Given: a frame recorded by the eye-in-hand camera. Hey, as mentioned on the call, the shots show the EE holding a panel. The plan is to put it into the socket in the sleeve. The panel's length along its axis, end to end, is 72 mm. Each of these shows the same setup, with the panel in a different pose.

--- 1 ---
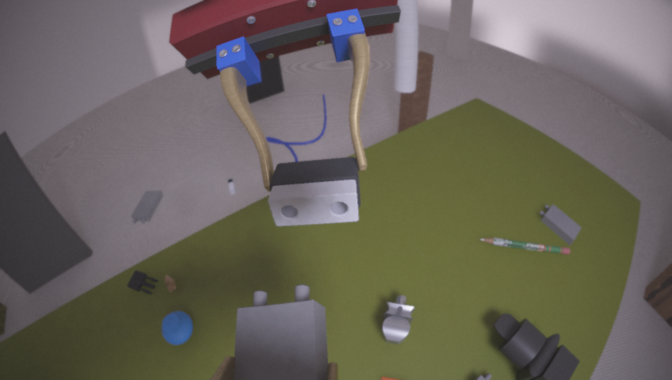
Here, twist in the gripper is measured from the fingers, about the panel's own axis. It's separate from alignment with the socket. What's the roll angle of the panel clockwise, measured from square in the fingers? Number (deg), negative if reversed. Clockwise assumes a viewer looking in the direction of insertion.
-17

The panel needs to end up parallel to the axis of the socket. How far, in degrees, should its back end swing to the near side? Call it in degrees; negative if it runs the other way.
+12

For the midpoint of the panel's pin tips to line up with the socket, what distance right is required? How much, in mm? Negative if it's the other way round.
+9.5

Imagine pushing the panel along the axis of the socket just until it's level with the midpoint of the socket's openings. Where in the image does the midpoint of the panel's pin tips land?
(286, 256)

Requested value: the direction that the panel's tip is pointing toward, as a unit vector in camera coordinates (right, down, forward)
[-0.06, -0.76, 0.65]

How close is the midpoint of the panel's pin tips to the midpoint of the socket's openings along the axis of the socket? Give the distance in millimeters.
20.8 mm

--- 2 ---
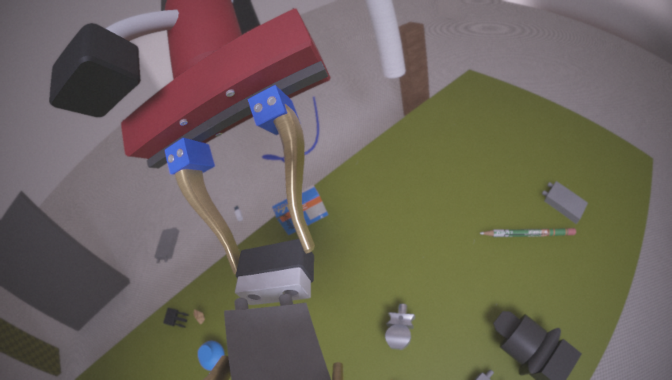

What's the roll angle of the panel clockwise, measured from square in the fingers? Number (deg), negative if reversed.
+13

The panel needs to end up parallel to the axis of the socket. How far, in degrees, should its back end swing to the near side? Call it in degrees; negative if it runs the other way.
-9

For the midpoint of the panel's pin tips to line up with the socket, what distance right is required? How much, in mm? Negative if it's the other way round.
+4.3

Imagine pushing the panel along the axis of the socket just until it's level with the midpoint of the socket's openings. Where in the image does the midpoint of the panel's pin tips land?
(264, 288)

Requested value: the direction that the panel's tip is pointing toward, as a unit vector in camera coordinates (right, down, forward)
[-0.30, -0.55, 0.77]

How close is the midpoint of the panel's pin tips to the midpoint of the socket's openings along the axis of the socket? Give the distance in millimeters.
5.9 mm

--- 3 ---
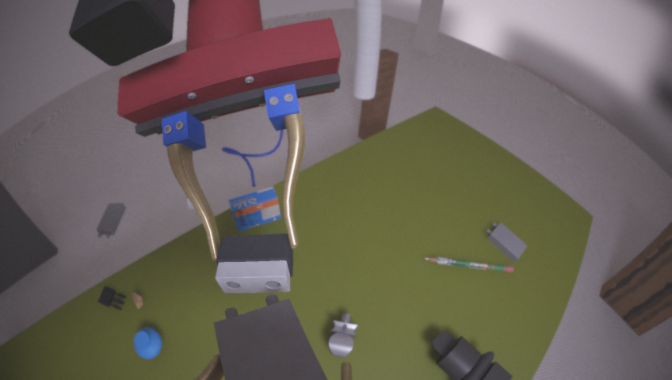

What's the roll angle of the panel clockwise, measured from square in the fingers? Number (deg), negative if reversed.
-2

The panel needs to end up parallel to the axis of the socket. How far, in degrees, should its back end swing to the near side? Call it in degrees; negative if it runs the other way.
-15

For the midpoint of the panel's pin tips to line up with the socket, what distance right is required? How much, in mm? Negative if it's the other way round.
-0.1

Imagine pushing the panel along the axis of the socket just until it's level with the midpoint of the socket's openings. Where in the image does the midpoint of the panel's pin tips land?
(252, 285)

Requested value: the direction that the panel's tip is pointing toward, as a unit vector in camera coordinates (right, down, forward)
[-0.42, -0.45, 0.79]

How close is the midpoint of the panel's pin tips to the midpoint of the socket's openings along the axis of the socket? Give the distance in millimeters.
11.3 mm
